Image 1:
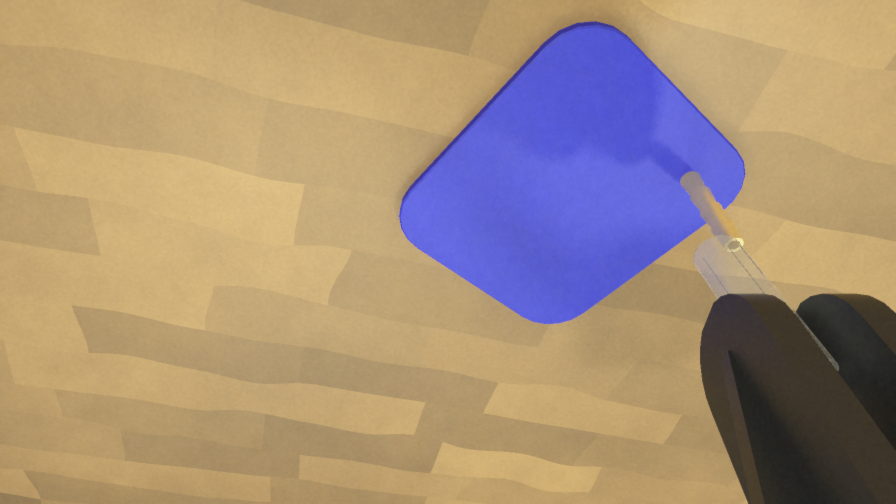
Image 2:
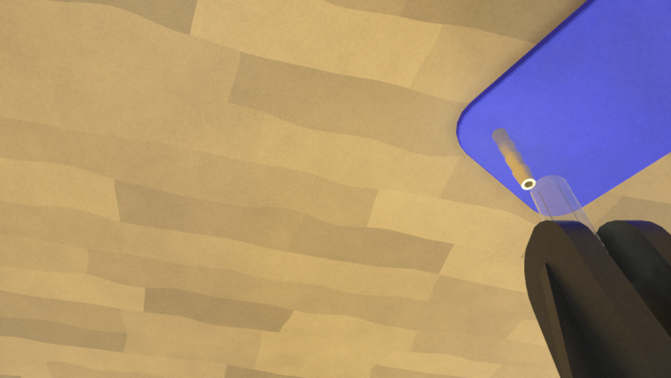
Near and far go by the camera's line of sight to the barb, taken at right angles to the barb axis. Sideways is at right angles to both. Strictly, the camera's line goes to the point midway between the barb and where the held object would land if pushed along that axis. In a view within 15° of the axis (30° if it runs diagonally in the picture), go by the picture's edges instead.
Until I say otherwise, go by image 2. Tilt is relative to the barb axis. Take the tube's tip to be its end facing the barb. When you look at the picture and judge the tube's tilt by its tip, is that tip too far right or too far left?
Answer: The tip is too far right.

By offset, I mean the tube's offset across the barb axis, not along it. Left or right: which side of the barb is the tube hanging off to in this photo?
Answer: right
